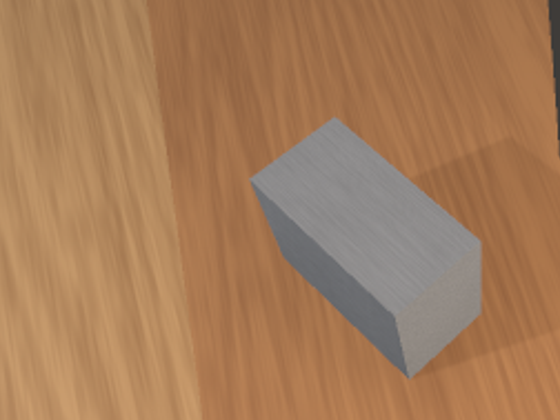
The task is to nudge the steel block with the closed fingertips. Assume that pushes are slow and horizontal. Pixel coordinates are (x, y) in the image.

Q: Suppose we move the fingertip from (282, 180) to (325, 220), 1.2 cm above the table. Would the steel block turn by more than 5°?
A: No
